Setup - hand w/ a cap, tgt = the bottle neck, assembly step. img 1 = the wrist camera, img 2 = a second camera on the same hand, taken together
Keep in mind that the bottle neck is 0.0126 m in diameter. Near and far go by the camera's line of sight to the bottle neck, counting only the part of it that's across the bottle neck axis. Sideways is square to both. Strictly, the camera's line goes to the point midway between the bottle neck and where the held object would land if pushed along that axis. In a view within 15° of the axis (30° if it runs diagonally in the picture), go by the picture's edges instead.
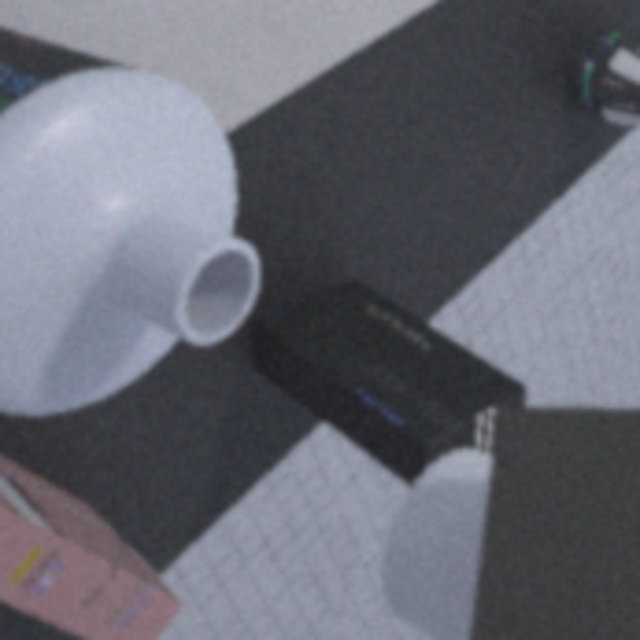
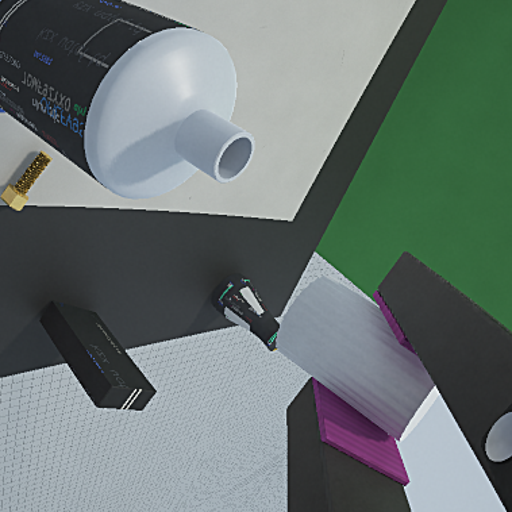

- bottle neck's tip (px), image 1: [220, 292]
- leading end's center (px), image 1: [440, 532]
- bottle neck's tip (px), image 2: [235, 158]
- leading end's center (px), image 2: [306, 314]
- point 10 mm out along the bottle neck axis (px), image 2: [269, 180]
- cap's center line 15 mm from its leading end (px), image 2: [368, 358]
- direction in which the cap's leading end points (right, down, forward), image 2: [-0.74, -0.56, 0.37]
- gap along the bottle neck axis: 33 mm
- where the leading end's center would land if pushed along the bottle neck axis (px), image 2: [189, 226]
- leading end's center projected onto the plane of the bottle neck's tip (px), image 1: [224, 424]

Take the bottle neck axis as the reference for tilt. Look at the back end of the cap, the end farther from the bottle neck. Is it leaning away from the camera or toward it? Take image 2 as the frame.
Toward it

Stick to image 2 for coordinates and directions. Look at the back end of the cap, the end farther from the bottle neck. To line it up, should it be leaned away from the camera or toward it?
Away

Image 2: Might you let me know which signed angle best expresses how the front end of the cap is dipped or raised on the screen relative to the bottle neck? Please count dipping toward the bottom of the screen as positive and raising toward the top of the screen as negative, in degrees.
+3°

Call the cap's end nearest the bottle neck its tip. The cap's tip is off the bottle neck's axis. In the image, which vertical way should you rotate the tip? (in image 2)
Up
